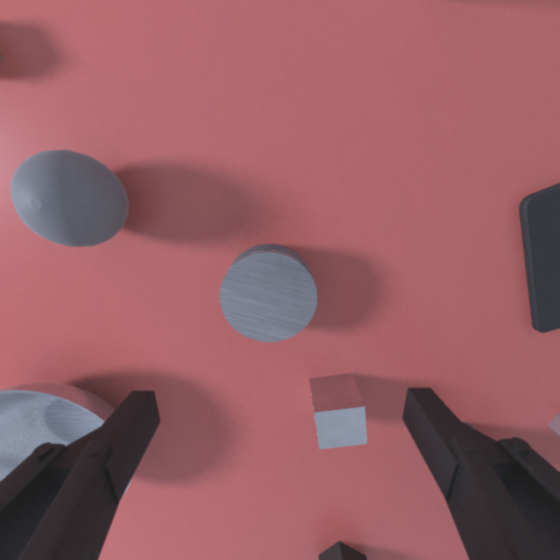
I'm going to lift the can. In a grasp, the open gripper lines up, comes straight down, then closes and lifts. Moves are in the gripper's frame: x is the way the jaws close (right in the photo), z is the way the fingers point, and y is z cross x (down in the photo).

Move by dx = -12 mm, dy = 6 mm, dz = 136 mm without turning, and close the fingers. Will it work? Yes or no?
Yes

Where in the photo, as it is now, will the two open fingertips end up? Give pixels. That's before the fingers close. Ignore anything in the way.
(210, 292) and (322, 291)
